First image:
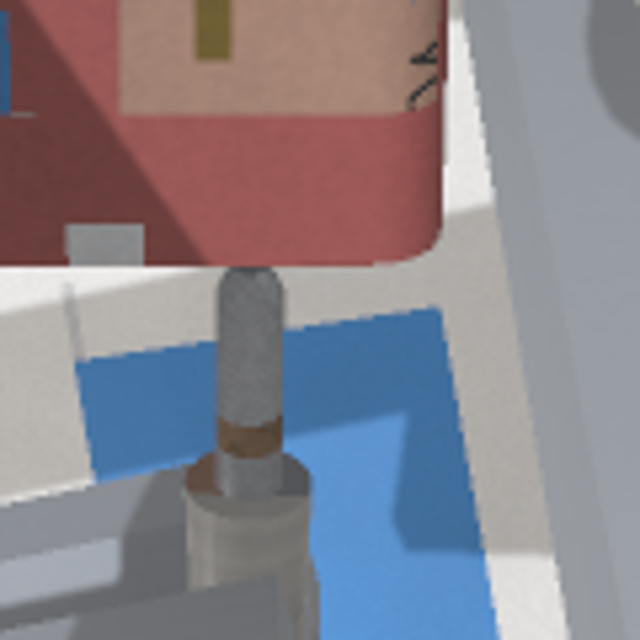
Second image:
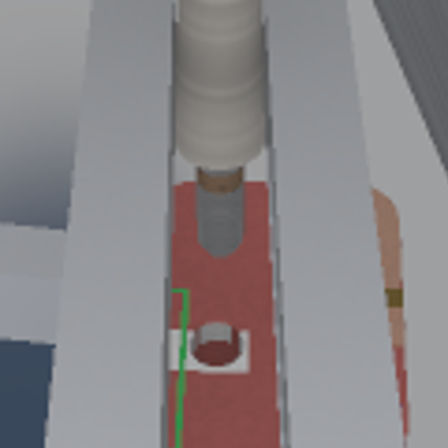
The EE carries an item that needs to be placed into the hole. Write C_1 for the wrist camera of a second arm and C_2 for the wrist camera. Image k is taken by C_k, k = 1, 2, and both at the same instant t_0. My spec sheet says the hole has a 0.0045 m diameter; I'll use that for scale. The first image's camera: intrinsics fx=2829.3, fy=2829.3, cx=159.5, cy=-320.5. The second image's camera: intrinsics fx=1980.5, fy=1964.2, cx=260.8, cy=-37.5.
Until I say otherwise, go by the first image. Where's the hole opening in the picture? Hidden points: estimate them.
(122, 208)

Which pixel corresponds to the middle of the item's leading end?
(250, 263)

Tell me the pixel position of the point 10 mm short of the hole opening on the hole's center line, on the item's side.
(123, 362)

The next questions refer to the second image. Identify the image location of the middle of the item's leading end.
(220, 247)

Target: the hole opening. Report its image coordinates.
(216, 343)

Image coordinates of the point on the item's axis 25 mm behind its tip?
(219, 44)

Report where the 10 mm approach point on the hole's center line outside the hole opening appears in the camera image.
(216, 269)

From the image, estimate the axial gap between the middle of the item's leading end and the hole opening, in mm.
3.6 mm

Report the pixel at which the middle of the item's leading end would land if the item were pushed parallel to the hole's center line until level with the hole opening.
(220, 273)

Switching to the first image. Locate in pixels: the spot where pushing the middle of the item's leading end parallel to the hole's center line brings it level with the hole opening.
(250, 207)

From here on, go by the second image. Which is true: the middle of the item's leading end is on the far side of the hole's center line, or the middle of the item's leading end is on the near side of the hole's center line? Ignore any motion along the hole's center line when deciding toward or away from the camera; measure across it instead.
Far side

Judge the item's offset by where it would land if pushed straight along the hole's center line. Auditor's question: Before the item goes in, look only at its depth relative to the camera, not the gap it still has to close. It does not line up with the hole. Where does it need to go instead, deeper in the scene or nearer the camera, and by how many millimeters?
Nearer the camera, 7.3 mm

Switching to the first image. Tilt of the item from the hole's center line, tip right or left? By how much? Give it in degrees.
0°
